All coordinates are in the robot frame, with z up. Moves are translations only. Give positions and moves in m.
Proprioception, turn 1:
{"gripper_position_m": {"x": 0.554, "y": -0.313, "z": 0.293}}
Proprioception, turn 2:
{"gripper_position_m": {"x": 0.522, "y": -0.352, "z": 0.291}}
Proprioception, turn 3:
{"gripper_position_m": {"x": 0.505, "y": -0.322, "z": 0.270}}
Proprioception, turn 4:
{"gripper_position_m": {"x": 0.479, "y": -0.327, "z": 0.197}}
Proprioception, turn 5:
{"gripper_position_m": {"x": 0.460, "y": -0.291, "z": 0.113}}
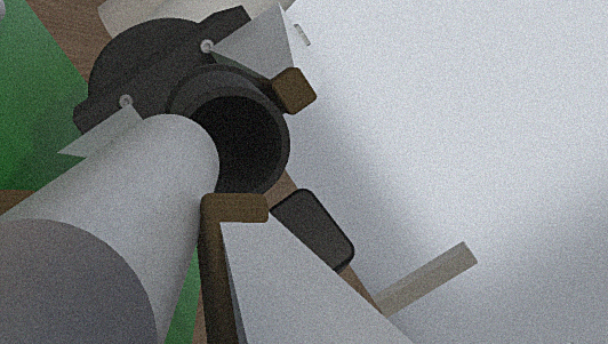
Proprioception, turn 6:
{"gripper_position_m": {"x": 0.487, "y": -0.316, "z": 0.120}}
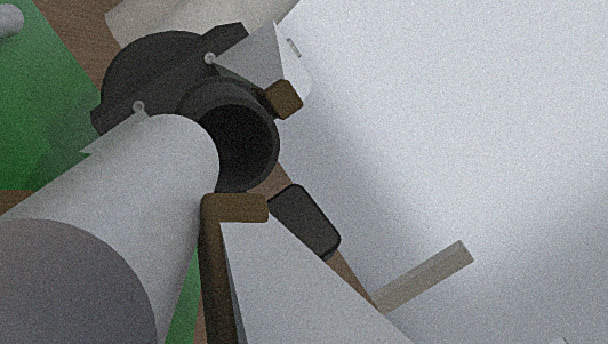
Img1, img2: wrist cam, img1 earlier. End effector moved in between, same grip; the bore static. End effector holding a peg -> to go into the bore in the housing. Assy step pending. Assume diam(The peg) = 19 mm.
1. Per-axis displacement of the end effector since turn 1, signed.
{"x": -0.067, "y": -0.003, "z": -0.173}
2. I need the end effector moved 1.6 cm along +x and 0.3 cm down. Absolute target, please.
{"x": 0.503, "y": -0.316, "z": 0.117}
